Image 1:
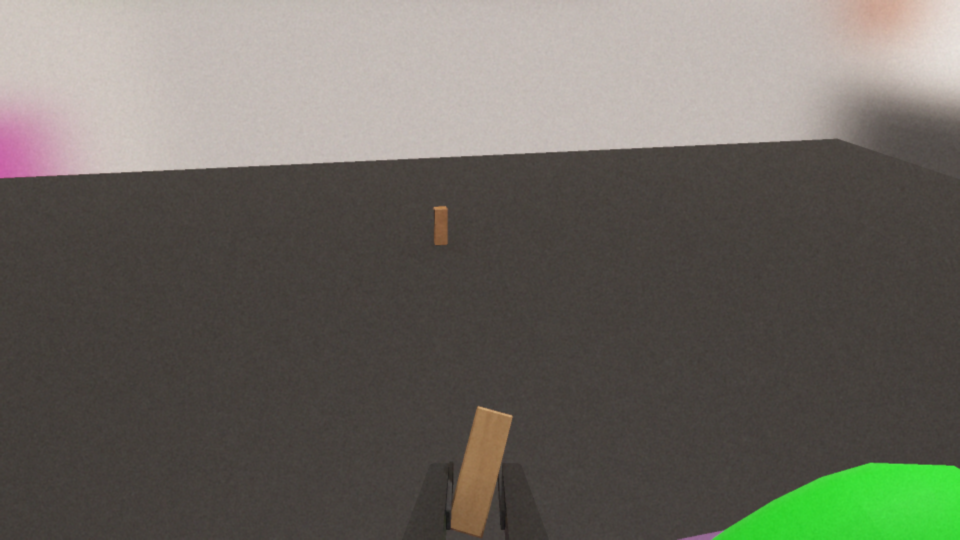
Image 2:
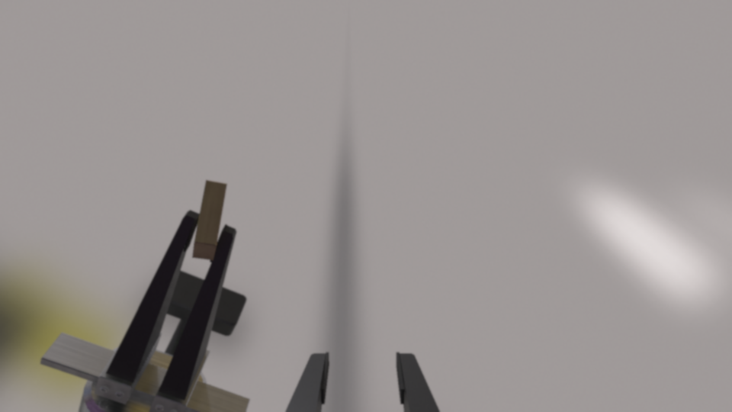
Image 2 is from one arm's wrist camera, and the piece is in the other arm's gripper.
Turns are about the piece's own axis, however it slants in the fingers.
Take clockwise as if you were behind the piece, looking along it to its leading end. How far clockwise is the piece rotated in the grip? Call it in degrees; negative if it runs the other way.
15

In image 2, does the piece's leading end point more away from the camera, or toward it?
toward

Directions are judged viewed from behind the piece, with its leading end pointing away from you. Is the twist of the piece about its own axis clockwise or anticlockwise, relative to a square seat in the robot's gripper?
clockwise

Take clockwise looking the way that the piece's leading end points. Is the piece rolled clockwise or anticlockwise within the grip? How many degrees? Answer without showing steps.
15° clockwise

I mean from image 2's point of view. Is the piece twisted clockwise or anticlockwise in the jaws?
anticlockwise
